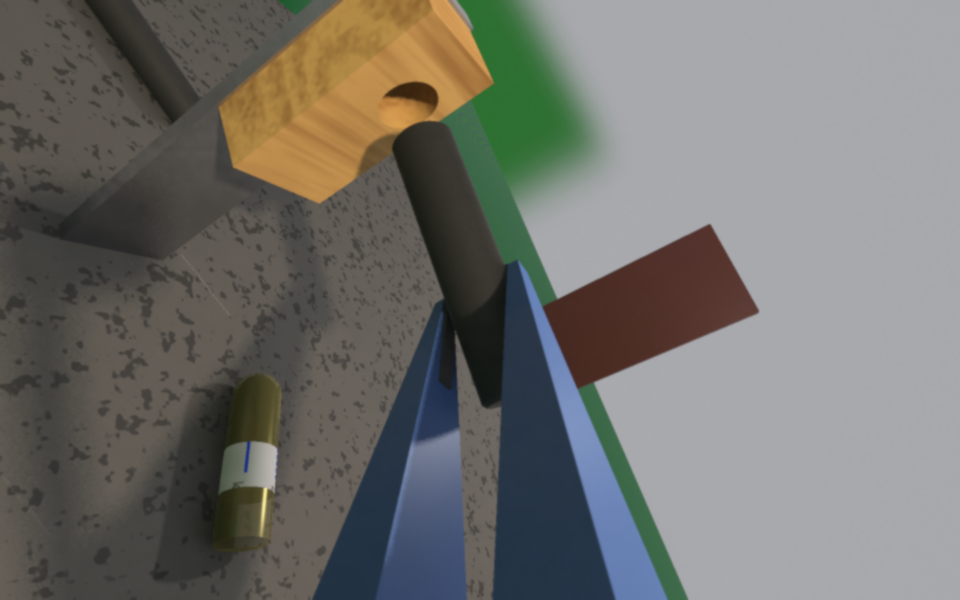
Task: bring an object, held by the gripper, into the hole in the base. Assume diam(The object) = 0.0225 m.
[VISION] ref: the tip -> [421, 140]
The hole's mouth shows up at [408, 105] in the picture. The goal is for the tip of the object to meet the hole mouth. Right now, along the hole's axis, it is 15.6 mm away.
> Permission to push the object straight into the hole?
Yes. It's lined up and straight, so guide it straight in.
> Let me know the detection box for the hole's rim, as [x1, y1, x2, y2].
[377, 81, 438, 128]
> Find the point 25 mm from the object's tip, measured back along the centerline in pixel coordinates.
[443, 197]
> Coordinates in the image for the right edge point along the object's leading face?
[447, 130]
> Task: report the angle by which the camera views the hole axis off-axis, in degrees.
51
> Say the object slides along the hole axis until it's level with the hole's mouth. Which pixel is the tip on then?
[408, 106]
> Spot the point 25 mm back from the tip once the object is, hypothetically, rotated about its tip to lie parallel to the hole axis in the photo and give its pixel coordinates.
[443, 197]
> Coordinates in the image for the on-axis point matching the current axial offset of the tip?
[421, 139]
